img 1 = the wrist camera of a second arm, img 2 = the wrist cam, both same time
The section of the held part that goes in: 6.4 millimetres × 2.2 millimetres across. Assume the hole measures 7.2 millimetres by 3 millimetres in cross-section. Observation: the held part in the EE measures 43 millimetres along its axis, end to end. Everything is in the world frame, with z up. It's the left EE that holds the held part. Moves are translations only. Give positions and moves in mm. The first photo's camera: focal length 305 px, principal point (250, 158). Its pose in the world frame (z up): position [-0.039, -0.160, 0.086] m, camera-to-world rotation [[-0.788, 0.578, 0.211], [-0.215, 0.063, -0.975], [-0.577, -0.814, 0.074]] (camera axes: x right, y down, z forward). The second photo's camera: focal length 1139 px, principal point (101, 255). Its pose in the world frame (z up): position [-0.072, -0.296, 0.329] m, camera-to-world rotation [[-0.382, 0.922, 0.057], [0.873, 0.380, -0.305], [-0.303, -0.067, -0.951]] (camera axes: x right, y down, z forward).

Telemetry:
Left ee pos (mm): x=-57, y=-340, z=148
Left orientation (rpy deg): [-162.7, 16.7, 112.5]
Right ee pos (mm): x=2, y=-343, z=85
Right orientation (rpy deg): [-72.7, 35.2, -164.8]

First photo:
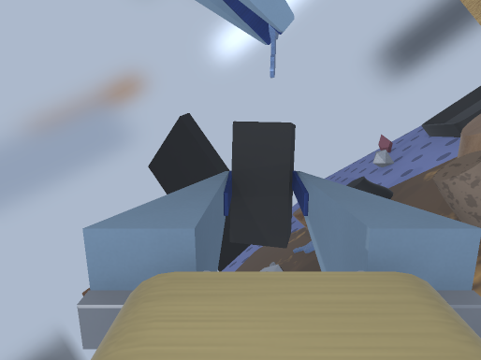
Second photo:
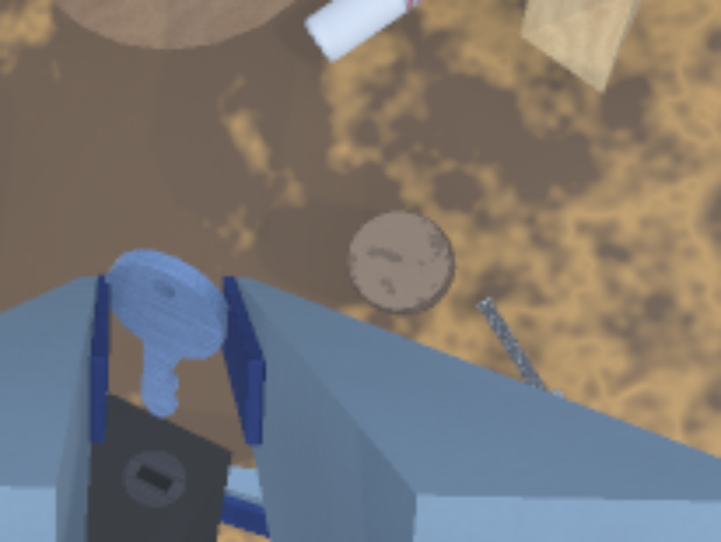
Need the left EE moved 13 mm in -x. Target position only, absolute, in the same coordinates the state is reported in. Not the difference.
x=-70, y=-340, z=148
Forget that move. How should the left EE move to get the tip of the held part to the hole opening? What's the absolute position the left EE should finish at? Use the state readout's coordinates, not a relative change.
x=-41, y=-340, z=127
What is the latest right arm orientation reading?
[-72.7, 35.2, -164.8]
